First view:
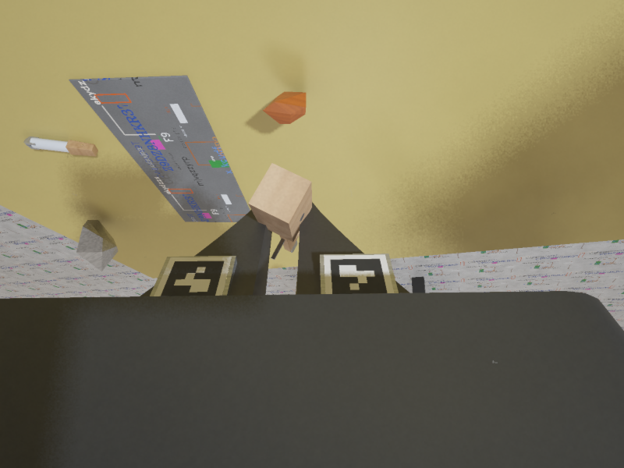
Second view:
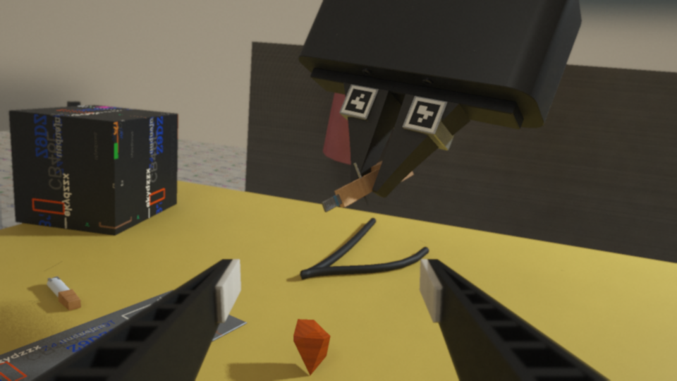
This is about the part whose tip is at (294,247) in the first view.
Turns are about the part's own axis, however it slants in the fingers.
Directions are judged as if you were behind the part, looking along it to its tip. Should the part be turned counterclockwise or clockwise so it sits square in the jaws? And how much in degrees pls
counterclockwise, 27.8 degrees
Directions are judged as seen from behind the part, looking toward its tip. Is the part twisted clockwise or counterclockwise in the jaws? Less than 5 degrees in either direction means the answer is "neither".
clockwise
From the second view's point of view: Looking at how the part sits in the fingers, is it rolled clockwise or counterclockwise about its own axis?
counterclockwise
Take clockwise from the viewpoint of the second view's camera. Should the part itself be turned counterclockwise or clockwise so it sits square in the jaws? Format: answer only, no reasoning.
clockwise
